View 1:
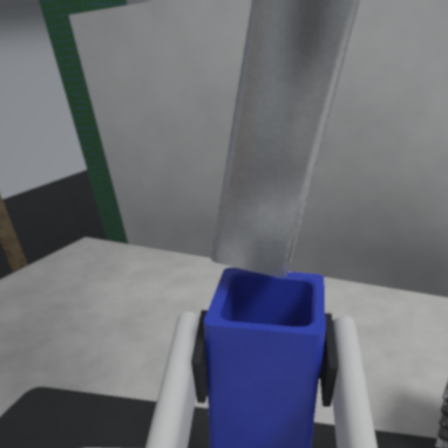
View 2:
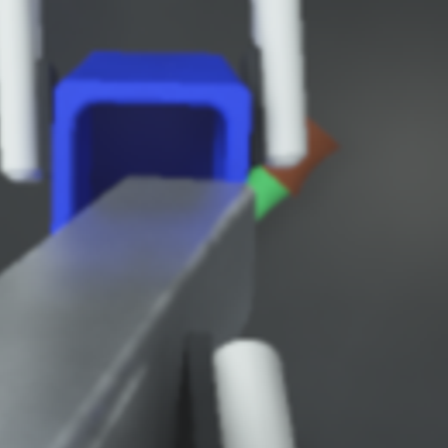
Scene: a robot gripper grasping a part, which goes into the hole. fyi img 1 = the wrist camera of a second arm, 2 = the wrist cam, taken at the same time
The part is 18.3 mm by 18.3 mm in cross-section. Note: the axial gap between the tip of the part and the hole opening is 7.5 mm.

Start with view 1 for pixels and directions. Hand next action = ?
Tilt the part's back end 10° left, pivoting on its tip. Shift the part 4 mm right and 8 mm towards the camera. Then push it straight in.

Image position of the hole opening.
x=269, y=297

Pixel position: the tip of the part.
x=252, y=252

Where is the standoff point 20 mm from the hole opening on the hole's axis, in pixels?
x=272, y=219

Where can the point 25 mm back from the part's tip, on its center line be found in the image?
x=274, y=153

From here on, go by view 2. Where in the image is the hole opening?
x=149, y=179

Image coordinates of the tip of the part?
x=185, y=247

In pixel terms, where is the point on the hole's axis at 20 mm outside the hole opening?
x=147, y=204

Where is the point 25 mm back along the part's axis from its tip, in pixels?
x=151, y=291

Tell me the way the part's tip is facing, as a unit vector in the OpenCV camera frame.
[0.26, -0.20, 0.94]

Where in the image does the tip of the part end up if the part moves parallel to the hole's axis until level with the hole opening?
x=184, y=236

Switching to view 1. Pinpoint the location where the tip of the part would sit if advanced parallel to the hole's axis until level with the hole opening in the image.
x=252, y=279
